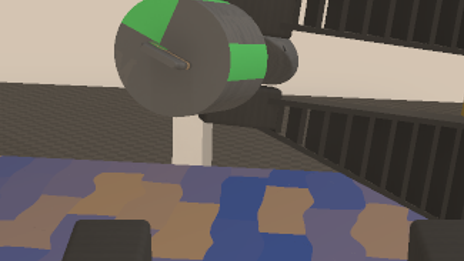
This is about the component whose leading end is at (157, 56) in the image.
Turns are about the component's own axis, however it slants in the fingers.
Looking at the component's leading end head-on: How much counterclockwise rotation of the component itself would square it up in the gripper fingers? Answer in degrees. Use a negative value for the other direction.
18
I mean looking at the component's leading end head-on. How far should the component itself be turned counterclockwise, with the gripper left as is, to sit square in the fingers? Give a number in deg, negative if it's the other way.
18
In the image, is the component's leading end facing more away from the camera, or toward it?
toward
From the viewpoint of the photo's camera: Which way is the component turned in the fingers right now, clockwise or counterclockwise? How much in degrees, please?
18° clockwise
